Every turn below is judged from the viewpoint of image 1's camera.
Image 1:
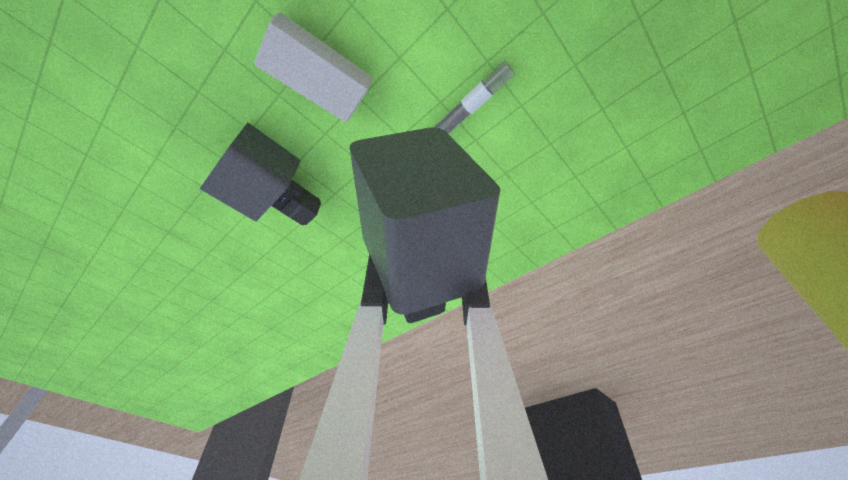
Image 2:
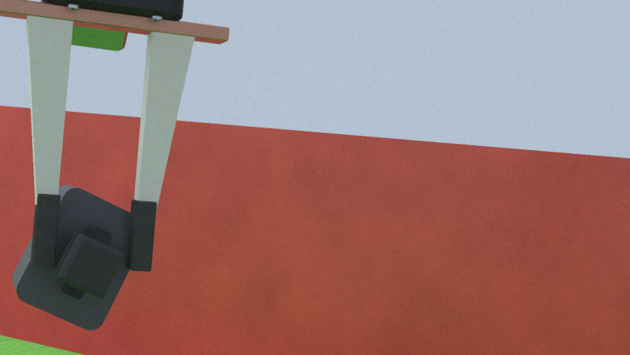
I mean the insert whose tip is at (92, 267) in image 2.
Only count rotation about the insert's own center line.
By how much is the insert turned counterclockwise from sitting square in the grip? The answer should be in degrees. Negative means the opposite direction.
+22

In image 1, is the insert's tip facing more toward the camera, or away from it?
away

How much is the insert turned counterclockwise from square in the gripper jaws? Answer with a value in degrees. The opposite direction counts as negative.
+22
